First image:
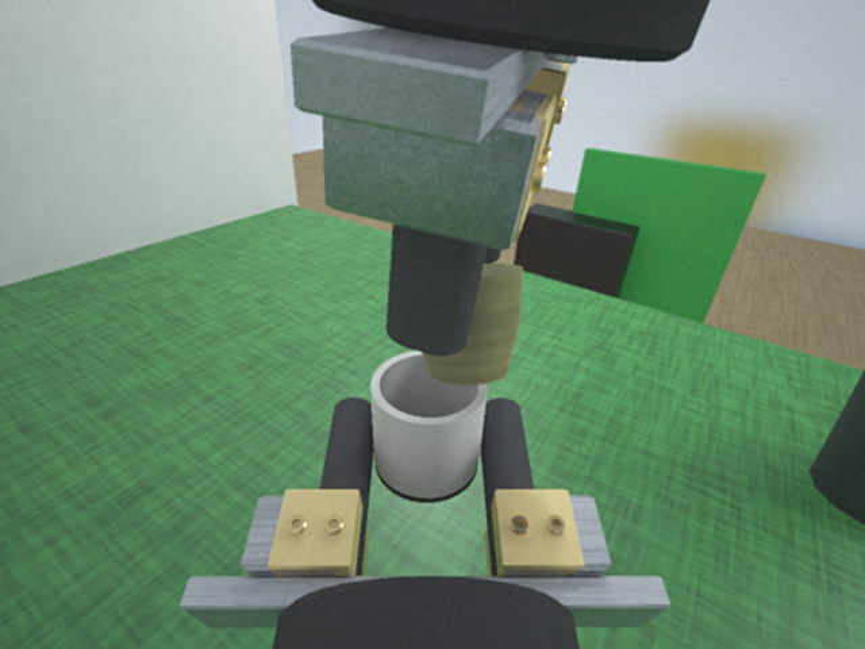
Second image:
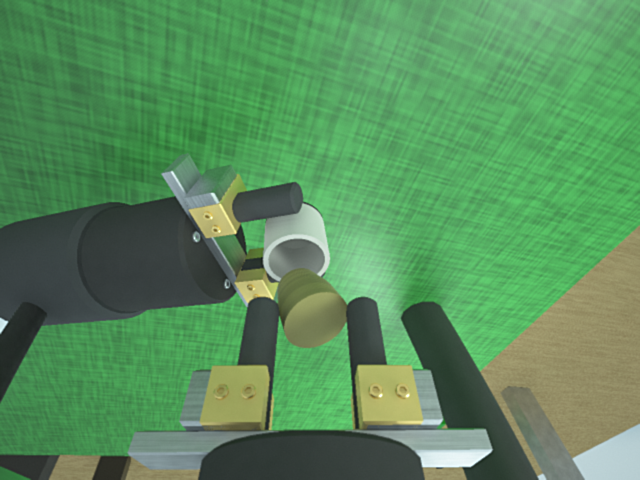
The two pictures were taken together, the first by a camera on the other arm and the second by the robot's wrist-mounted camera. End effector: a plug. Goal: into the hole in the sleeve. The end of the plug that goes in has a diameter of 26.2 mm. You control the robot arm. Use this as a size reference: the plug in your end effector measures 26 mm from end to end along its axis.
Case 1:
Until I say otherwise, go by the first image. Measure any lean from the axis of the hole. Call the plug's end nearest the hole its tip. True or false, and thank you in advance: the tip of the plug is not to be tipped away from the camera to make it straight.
False
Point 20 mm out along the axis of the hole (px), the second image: (298, 292)
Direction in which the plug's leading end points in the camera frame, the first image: [0.06, 0.97, 0.23]
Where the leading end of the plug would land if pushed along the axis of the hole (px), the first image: (466, 391)
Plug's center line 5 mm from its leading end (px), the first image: (467, 352)
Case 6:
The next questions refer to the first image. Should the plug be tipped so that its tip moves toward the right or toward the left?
Its tip should move toward the left.
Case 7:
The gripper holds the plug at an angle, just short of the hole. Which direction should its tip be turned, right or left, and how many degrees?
Left, 6 degrees
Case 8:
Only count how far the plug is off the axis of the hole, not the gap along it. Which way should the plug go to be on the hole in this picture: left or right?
left
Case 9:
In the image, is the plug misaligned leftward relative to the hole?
No
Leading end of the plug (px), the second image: (297, 286)
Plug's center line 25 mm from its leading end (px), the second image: (316, 320)
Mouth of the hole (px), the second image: (296, 260)
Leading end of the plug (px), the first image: (468, 371)
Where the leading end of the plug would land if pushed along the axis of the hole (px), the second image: (297, 276)
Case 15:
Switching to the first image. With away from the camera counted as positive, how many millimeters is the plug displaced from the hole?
-2 mm
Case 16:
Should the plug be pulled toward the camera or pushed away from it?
pushed
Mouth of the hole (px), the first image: (429, 383)
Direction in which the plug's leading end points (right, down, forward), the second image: [-0.36, -0.43, 0.83]
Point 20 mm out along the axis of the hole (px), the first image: (431, 318)
